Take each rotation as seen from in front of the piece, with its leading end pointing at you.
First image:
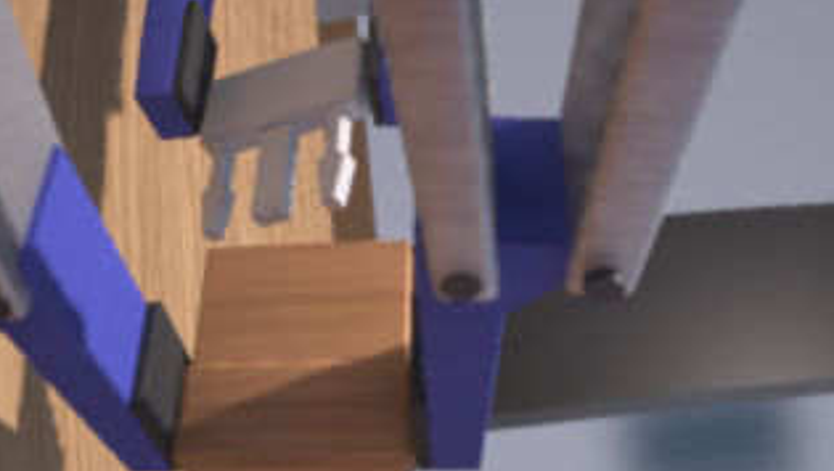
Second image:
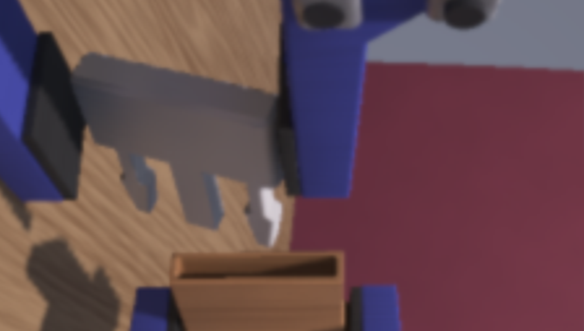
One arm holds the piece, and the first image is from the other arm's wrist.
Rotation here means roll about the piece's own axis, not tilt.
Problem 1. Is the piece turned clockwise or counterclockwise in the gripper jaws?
counterclockwise

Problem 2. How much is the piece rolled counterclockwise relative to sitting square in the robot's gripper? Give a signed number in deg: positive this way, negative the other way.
+18
